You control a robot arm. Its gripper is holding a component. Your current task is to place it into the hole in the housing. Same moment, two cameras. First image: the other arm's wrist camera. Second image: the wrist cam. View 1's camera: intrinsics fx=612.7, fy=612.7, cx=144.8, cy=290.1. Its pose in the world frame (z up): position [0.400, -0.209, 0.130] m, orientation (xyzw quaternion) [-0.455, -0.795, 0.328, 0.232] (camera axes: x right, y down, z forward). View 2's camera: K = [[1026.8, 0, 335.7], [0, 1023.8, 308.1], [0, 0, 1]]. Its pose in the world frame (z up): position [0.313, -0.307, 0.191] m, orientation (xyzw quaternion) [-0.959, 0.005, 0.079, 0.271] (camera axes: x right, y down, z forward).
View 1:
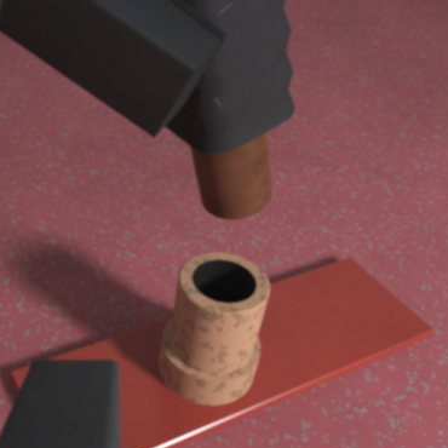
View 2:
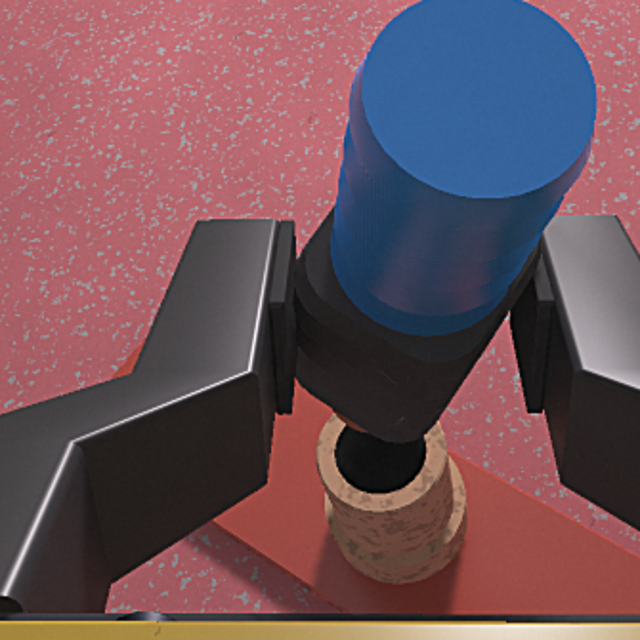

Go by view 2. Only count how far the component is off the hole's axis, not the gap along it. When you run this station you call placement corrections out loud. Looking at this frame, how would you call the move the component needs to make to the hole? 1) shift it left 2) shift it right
1
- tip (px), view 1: (236, 196)
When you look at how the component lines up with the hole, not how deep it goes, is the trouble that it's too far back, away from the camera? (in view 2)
No
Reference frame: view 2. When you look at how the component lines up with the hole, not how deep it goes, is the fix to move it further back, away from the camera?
Yes
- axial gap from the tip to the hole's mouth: 25 mm
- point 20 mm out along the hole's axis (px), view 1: (239, 211)
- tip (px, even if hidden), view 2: (374, 385)
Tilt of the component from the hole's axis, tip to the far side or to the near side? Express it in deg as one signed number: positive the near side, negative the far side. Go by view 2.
-15
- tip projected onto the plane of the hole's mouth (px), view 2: (393, 453)
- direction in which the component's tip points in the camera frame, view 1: [0.22, 0.66, 0.72]
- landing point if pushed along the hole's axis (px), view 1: (218, 284)
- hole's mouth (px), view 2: (380, 450)
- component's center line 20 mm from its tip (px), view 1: (224, 113)
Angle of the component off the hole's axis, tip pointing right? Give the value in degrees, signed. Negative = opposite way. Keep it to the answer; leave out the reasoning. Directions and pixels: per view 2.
-9
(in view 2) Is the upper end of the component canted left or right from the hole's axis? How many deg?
9° right
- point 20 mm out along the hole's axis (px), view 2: (364, 396)
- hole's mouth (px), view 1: (224, 280)
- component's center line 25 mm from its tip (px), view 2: (393, 332)
